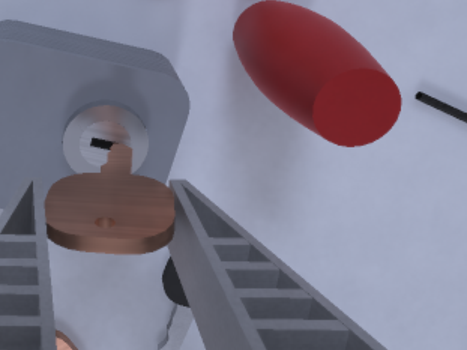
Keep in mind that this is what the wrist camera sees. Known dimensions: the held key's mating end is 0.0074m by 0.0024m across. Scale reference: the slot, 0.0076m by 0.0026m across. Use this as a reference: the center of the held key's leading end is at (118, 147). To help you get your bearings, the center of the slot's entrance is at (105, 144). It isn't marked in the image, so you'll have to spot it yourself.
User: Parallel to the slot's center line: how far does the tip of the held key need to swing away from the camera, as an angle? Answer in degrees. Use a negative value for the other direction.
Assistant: -5

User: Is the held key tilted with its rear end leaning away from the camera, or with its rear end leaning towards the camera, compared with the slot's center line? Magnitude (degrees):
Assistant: Towards, 5 degrees

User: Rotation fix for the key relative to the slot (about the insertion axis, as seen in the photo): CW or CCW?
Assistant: CW

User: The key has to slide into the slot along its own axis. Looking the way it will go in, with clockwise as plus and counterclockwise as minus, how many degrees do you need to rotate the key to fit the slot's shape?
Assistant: +16°

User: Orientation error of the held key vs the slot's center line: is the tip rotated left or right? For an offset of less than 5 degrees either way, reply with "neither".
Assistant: Right

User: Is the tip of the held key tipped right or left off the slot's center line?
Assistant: Right

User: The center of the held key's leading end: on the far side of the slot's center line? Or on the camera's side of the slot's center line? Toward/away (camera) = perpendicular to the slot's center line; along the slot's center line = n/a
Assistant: Far side

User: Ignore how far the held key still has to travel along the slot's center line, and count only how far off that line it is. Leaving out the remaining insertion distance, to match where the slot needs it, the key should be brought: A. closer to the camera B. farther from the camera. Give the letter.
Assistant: A

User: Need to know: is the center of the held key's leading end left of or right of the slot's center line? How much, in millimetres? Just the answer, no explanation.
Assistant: Right, 3.2 mm

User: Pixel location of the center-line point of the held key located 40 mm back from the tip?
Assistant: (104, 231)

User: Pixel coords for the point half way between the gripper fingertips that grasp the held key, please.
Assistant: (103, 206)

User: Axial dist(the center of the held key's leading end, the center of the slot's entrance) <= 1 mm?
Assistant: Yes

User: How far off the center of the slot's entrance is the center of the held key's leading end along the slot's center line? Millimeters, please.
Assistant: 0.9 mm

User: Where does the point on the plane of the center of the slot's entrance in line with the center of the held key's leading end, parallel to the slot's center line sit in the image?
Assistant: (118, 145)

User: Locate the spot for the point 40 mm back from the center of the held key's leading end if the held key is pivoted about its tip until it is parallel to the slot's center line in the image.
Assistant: (139, 243)
